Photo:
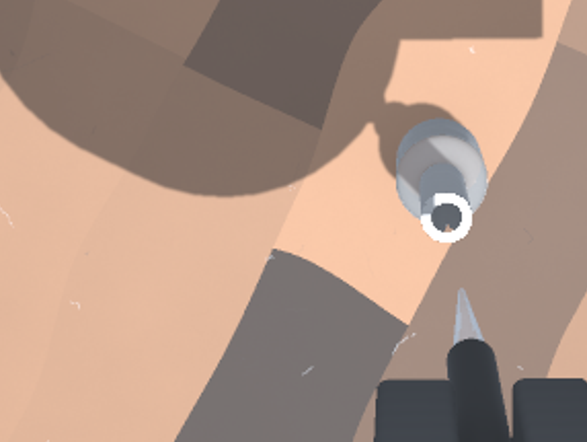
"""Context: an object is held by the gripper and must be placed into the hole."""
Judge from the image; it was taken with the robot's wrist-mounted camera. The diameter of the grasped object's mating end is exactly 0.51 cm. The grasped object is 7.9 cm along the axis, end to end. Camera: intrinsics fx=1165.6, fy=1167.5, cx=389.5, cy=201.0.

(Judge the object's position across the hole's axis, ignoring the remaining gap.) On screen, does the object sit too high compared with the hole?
No

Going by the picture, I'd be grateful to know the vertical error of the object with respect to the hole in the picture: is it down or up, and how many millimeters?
Down, 4.2 mm

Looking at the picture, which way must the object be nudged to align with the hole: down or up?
Up

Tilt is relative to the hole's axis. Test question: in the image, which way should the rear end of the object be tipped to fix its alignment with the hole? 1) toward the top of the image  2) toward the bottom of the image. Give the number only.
1

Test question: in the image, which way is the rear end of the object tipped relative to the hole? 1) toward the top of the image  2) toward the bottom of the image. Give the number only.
2

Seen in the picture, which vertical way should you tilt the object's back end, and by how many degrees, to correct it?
Up, 2°

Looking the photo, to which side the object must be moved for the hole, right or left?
Left

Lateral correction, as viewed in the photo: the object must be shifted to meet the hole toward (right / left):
Left

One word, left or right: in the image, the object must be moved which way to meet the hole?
left
